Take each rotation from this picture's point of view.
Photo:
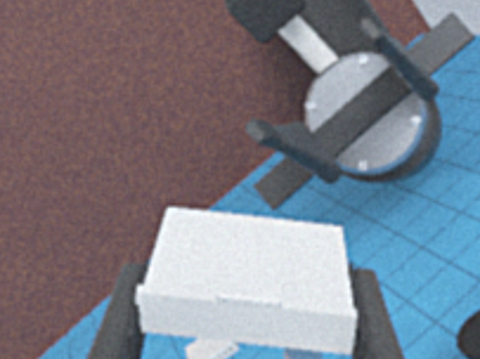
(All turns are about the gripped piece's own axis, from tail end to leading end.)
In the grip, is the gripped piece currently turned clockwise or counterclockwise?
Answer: clockwise
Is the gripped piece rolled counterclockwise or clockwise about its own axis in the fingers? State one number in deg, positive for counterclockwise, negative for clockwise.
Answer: -5
